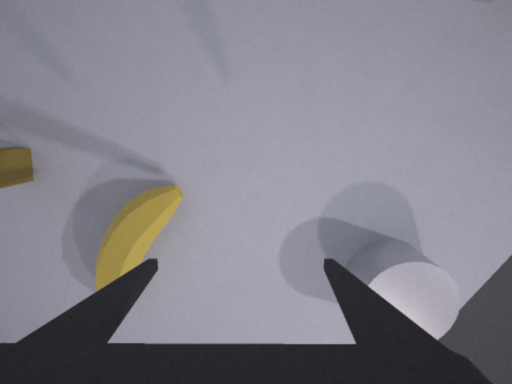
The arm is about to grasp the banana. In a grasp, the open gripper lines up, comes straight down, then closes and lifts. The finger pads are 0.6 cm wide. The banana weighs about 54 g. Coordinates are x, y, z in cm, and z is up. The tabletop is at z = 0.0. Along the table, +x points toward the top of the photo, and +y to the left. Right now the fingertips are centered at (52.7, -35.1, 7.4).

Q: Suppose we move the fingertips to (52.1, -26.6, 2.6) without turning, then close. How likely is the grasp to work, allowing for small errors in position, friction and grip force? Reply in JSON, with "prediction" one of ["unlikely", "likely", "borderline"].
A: {"prediction": "unlikely"}

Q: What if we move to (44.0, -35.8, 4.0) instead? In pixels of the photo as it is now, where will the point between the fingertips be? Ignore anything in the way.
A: (254, 356)

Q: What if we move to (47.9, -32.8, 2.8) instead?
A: (213, 296)

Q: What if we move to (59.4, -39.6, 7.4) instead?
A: (337, 128)

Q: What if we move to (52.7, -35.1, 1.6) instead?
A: (246, 224)

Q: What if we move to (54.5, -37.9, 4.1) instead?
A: (289, 210)

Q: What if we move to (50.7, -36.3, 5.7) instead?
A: (264, 280)

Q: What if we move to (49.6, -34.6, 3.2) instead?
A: (238, 275)

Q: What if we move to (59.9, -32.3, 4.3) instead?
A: (193, 119)
